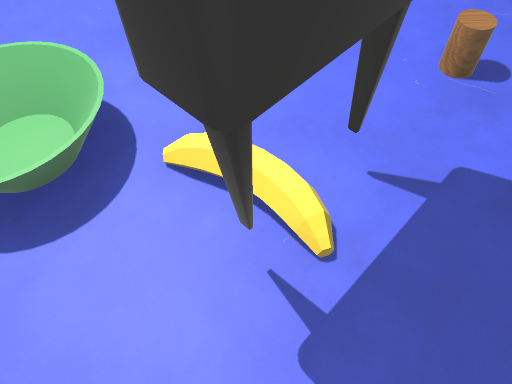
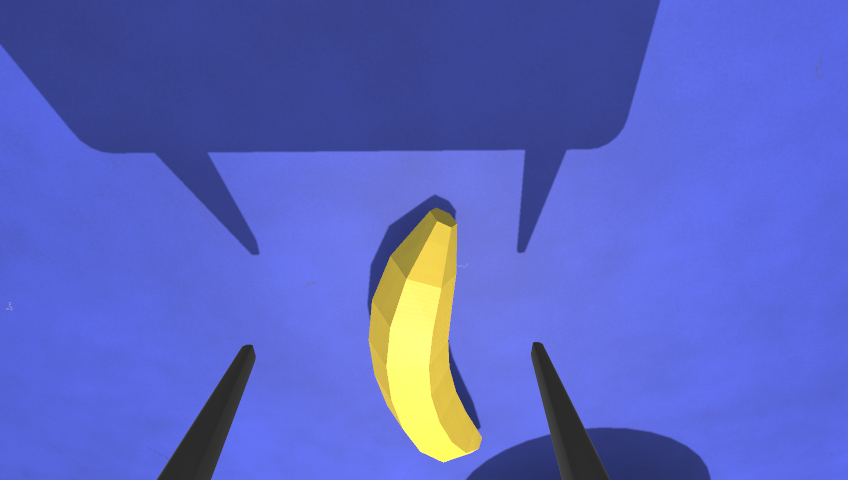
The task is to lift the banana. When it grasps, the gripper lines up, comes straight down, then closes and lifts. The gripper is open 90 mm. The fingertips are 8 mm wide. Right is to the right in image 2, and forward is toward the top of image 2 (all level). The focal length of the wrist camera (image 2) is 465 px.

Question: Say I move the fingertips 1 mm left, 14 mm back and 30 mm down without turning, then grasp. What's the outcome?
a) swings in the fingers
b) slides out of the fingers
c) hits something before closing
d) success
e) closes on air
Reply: d

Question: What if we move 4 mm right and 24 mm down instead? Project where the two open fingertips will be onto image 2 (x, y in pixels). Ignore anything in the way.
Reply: (284, 302) and (528, 300)
